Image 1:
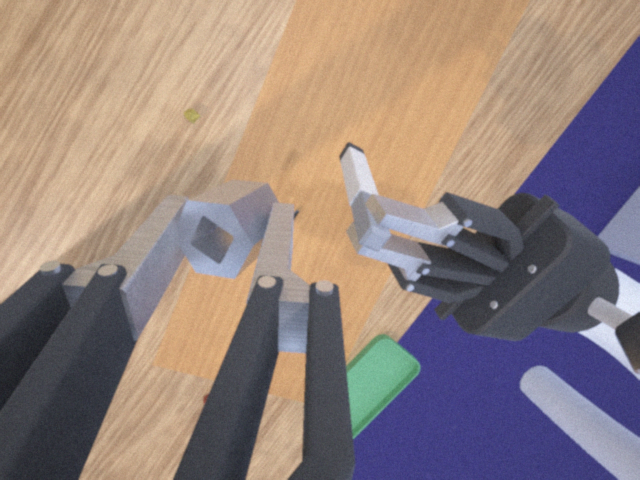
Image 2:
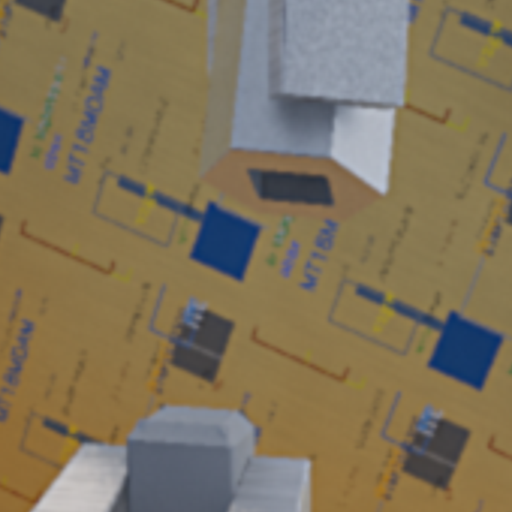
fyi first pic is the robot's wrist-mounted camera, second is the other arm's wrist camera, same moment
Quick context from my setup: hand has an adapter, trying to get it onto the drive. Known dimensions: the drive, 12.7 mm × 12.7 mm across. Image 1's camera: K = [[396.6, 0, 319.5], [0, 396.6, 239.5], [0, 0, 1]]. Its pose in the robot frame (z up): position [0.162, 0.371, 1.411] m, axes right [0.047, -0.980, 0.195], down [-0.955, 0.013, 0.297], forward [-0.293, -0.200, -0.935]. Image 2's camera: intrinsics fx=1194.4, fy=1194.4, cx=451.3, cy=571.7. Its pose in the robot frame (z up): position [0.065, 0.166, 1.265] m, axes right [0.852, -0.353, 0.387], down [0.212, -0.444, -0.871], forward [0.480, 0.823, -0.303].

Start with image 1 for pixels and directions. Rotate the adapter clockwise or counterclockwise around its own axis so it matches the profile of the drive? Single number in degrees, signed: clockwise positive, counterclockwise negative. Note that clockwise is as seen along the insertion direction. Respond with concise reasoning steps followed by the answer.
Across its leading end, its midline runs from (225, 194) to (279, 231)
Matched to the drive, that would run from (225, 194) to (279, 231)
So it's rolled about 0°
=> 0

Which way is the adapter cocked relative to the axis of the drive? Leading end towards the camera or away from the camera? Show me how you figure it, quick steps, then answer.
Leading end at (252, 213)
30 mm back along its center line: (213, 239)
If it were straight, that would be at (243, 257)
The difference has a component of 16.5 px towards the camera
At about 2.43 px/mm, that's 16.5 / 2.43 = 6.8 mm
Its rear end leans asin(6.8 / 30) = 13° that way, so its leading end points away from the camera
=> Away

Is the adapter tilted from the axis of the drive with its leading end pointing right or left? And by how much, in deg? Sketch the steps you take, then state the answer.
Leading end at (252, 213)
30 mm back along its center line: (213, 239)
If it were straight, that would be at (243, 257)
The difference has a component of 27.6 px left
At about 2.91 px/mm, that's 27.6 / 2.91 = 9.5 mm
Its rear end leans asin(9.5 / 30) = 18° that way, so its leading end points right
=> Right, 18°

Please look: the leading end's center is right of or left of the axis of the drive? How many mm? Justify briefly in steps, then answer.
Leading end at (252, 213), drive at (375, 241)
Gap along the axis ≈ 25.0 mm
Pushed straight on, it lands at (257, 185)
Its miss has a component of 112.6 px left
Scale that way ≈ 2.06 px/mm
Offset = 112.6 / 2.06 = 54.7 mm
=> Left, 54.7 mm

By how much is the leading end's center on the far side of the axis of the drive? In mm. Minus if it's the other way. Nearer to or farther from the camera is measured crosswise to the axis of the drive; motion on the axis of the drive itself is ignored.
-36.6

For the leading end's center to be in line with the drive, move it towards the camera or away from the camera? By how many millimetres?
Away, 36.6 mm

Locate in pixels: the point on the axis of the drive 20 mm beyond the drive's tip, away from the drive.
(382, 265)

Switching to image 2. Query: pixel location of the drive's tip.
(192, 415)

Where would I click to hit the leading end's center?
(292, 188)

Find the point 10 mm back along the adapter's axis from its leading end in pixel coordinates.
(298, 129)

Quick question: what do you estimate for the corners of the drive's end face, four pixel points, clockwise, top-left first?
(136, 420), (160, 403), (245, 410), (227, 427)

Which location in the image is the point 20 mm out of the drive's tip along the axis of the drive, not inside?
(192, 241)

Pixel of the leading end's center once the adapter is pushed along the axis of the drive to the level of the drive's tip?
(288, 340)

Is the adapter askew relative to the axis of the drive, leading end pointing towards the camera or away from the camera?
Towards

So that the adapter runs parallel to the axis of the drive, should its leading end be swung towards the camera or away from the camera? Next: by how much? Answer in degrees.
Away, 22°
